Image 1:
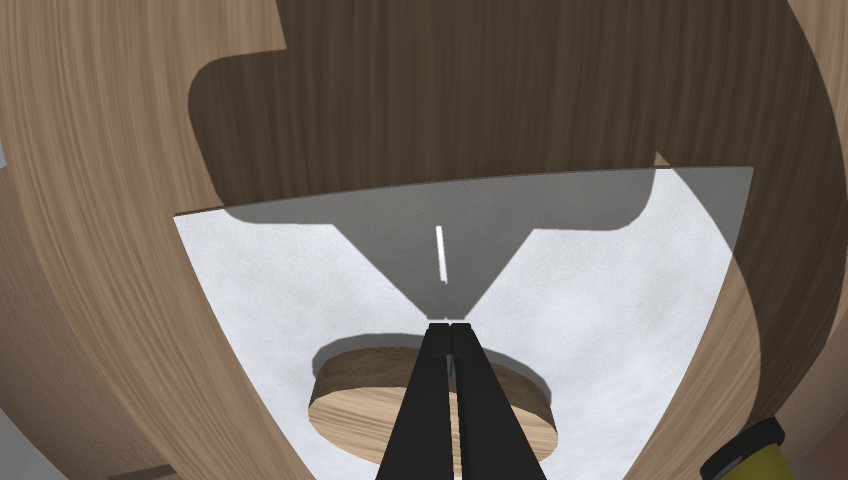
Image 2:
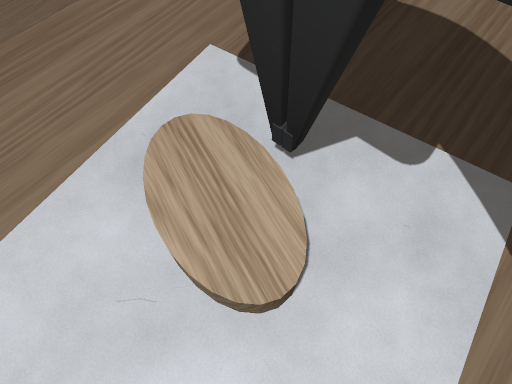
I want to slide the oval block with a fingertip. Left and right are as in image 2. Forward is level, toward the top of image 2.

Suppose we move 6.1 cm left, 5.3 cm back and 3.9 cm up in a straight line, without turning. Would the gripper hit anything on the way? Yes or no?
Yes
